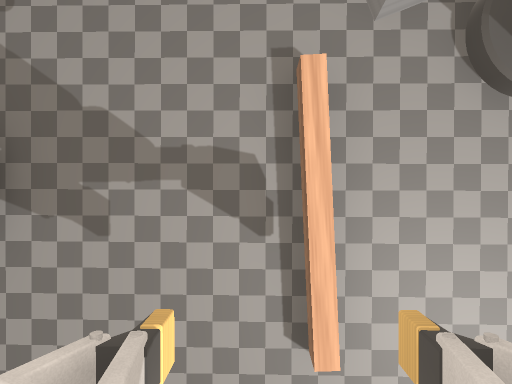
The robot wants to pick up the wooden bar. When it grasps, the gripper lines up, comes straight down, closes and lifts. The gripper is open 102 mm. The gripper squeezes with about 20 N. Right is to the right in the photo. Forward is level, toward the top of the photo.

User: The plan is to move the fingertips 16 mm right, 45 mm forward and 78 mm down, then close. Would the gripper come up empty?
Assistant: No.
